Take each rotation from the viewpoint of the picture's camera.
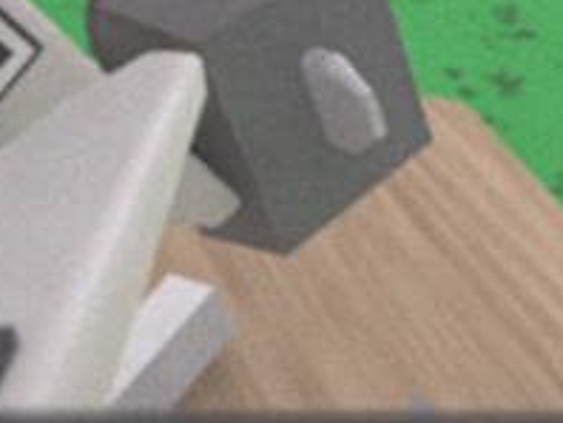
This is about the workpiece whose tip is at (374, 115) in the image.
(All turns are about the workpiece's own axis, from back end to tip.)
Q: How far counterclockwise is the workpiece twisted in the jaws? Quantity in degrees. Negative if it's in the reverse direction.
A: -20

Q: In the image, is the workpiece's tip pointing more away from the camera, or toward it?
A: Toward
